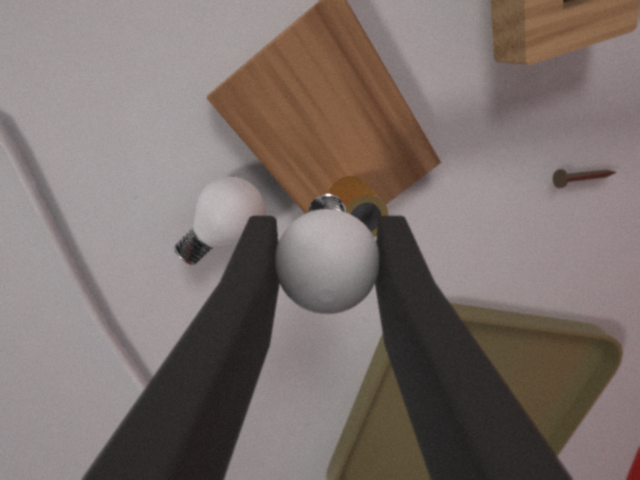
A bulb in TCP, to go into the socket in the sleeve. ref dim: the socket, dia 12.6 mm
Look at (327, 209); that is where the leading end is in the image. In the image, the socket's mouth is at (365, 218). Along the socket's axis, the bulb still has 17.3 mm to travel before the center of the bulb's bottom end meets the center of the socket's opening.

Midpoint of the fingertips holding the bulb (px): (327, 249)
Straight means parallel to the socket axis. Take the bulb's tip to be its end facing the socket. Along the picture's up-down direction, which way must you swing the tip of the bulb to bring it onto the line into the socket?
Downward
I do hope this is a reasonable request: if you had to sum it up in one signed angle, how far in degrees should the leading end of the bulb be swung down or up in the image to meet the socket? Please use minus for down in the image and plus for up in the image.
-7°
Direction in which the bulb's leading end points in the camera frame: [0.00, -0.55, 0.83]
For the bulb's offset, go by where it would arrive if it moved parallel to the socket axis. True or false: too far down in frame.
False
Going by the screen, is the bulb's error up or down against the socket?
The error is up on the screen.
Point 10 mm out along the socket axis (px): (373, 229)
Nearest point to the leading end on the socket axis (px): (380, 237)
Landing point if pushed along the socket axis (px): (317, 192)
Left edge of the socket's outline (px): (349, 219)
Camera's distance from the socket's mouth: 15.4 cm
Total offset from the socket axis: 22 mm
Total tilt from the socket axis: 14°
